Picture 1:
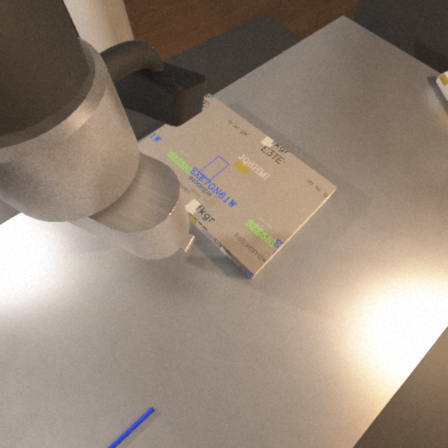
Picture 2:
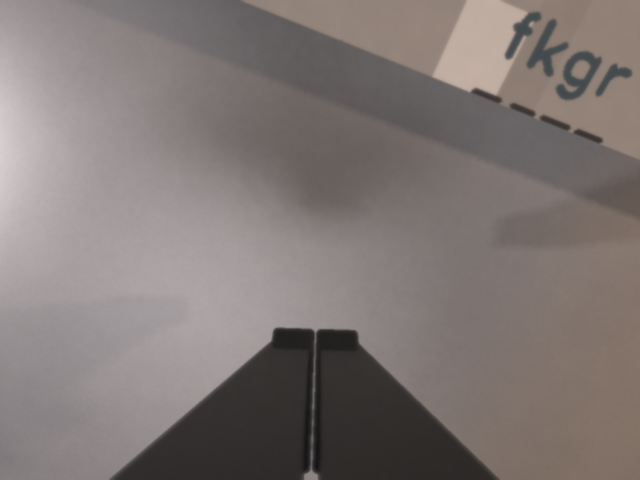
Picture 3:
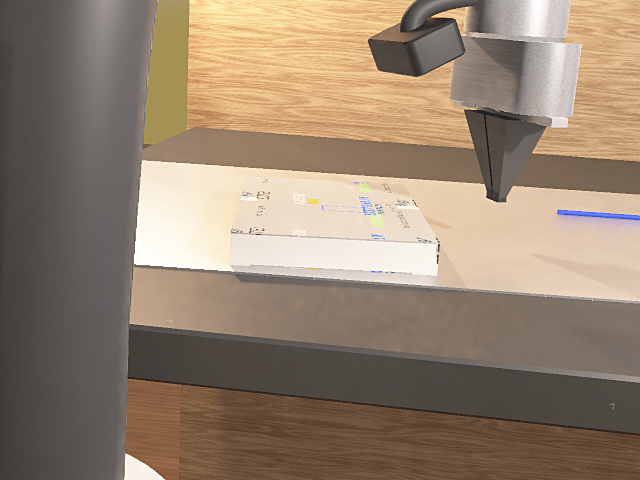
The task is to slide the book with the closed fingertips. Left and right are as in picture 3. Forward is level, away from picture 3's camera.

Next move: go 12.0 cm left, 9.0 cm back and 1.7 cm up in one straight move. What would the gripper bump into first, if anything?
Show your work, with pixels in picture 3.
Path of the gripper's tip: (496, 200) to (325, 191)
Height above the table: 3.0 cm to 4.7 cm
Nothing is in the way.
Answer: Nothing
